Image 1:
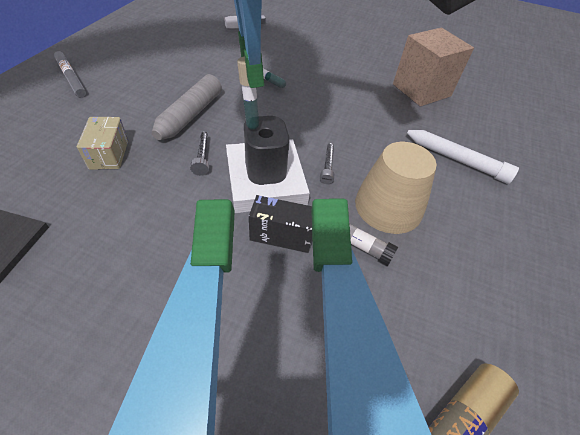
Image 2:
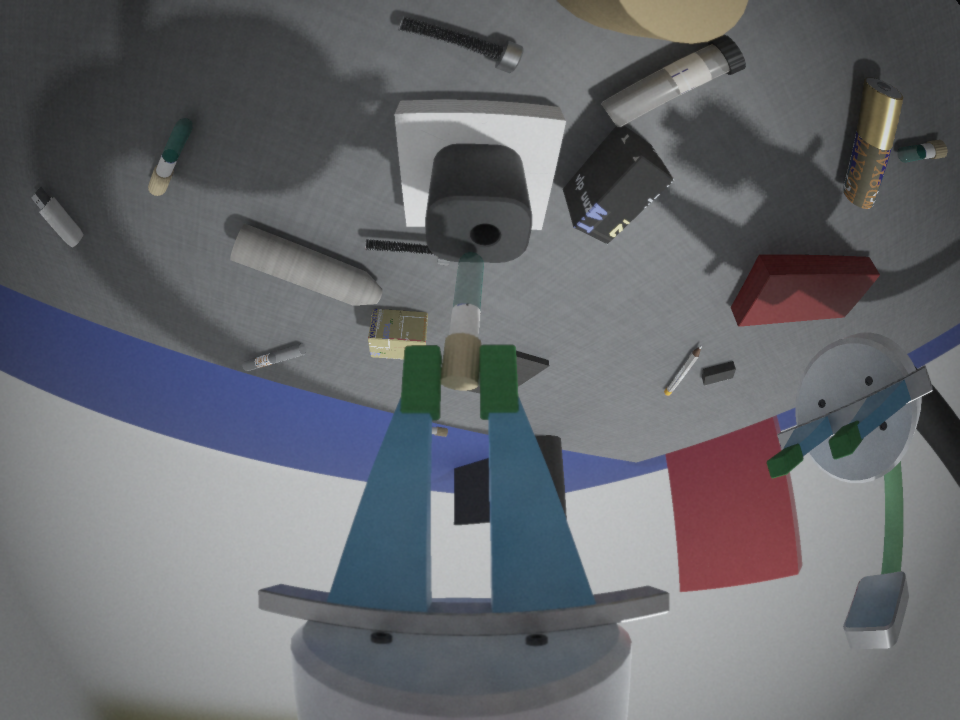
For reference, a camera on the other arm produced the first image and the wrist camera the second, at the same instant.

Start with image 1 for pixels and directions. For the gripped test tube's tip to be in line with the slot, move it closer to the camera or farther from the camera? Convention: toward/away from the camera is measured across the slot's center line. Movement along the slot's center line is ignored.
closer
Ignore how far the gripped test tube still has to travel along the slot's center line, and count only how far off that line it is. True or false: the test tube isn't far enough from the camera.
False
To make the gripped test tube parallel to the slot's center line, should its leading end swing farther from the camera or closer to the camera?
farther
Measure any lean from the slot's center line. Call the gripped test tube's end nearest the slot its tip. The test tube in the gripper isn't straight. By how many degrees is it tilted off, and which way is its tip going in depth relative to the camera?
4°, tip toward the camera
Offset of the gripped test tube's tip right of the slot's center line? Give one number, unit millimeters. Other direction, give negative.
-9
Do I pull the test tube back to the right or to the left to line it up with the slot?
right
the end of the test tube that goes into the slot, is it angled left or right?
right
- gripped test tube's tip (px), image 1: x=253, y=128
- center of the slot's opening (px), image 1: x=265, y=132
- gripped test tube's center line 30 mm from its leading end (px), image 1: x=249, y=87
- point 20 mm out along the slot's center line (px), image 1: x=266, y=108
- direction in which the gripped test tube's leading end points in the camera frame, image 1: [0.01, 0.67, 0.75]
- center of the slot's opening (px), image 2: x=484, y=235
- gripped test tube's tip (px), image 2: x=472, y=255
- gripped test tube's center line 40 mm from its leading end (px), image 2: x=461, y=359
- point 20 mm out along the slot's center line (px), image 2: x=486, y=280
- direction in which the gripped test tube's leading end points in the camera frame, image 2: [0.07, -0.90, 0.42]
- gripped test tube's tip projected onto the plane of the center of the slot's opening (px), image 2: x=472, y=252
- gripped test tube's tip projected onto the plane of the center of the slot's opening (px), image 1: x=253, y=130
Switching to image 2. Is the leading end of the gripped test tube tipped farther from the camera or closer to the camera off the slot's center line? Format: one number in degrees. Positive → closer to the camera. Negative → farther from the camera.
3
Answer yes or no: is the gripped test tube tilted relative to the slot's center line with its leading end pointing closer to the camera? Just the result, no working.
yes
